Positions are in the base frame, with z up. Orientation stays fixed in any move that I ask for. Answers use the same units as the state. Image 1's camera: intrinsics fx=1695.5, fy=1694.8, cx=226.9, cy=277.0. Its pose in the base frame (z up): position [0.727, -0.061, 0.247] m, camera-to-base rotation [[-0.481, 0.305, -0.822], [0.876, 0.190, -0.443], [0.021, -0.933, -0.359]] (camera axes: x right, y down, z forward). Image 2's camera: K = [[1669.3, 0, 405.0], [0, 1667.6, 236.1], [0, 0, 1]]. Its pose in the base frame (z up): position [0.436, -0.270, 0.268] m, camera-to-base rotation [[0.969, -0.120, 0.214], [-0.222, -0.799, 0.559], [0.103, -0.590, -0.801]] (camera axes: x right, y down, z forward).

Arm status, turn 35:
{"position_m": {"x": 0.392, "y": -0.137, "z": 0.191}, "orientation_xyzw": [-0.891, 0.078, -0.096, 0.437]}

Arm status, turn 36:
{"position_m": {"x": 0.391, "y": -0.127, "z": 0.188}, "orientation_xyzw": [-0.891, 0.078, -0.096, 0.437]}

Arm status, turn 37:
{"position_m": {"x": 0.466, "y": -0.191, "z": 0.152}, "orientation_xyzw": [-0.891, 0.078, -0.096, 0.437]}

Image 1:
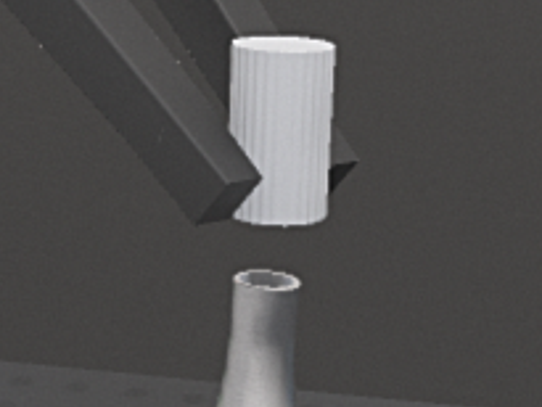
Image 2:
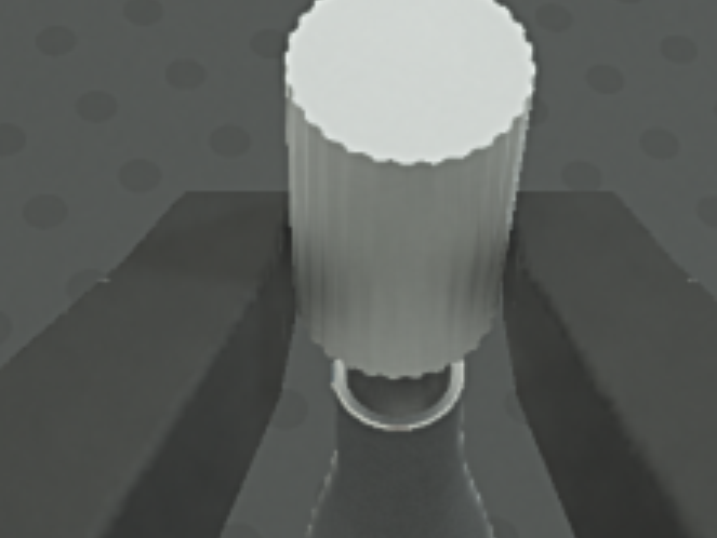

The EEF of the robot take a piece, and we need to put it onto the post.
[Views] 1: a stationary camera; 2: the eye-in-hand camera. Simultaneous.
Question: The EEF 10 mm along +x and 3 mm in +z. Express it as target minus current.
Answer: {"x": 0.010, "y": 0.000, "z": 0.003}
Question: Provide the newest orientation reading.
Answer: [-0.891, 0.078, -0.096, 0.437]
